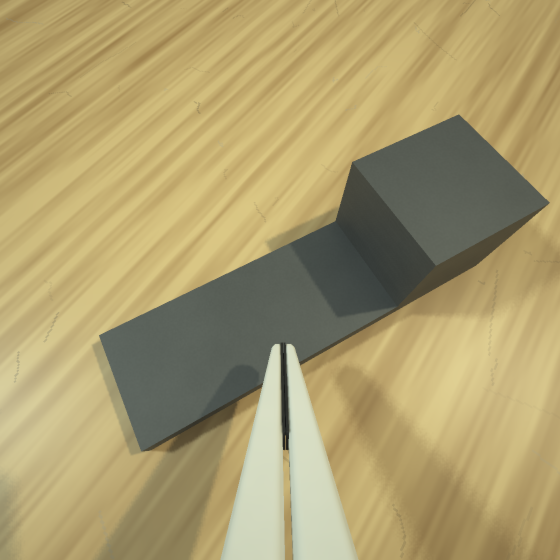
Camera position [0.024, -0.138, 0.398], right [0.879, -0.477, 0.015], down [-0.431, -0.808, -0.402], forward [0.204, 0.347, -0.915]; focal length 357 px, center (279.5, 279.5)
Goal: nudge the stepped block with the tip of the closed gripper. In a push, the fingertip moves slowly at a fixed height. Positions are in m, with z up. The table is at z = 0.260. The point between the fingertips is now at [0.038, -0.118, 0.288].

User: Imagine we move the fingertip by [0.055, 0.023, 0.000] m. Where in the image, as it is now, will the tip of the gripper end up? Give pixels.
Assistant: [385, 224]

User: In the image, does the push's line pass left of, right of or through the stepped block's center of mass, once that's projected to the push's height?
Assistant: Through it

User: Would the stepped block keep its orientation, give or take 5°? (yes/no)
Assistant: yes

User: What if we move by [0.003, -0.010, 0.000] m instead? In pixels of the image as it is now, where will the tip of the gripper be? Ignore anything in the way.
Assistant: [306, 375]

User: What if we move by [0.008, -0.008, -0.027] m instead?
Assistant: [310, 375]
